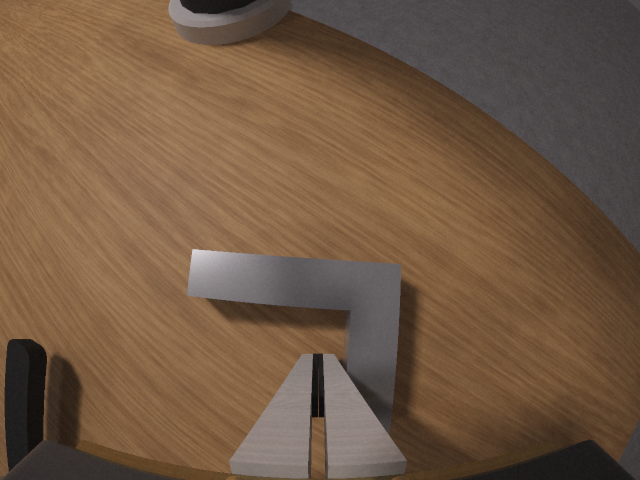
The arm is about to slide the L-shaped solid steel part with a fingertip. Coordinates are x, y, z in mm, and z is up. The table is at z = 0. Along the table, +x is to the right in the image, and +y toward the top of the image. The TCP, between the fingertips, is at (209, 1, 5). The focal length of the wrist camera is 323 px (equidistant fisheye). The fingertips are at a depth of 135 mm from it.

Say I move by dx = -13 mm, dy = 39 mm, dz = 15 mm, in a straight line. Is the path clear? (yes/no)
no

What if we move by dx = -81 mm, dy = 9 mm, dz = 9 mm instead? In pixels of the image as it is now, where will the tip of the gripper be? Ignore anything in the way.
(141, 333)

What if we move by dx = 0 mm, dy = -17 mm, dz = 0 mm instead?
(318, 399)
